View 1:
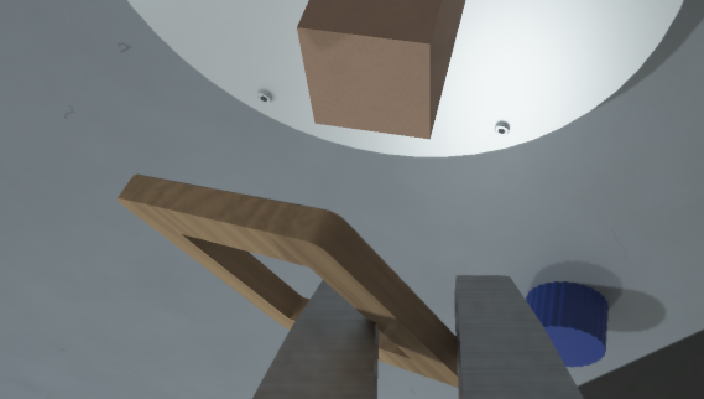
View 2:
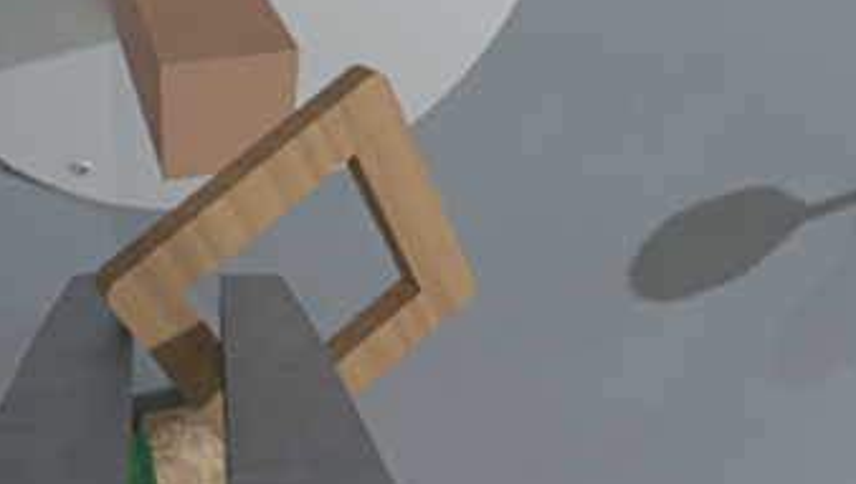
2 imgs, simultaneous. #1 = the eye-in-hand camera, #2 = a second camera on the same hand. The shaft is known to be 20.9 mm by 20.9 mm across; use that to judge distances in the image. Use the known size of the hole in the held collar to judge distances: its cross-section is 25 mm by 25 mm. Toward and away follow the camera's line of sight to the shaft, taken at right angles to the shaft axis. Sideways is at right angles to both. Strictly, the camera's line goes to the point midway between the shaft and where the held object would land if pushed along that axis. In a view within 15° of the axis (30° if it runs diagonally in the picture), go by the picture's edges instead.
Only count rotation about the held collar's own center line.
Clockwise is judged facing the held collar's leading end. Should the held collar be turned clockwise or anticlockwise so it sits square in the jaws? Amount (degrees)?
Anticlockwise, 30°
